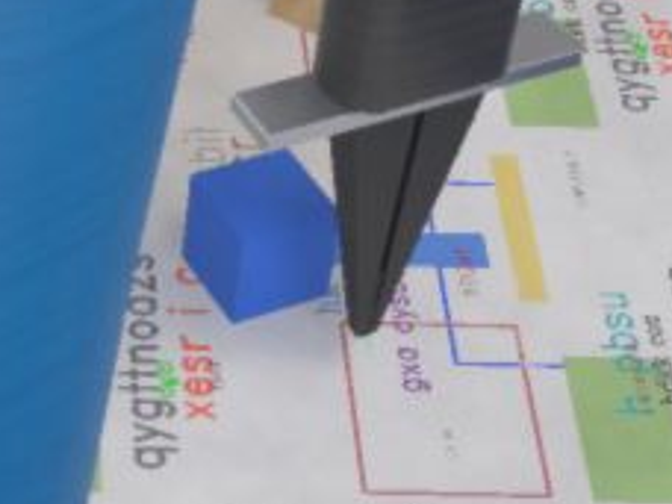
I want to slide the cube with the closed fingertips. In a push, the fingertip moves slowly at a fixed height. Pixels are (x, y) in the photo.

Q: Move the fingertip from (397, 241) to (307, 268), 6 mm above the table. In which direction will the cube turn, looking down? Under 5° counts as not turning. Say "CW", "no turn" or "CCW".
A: CW
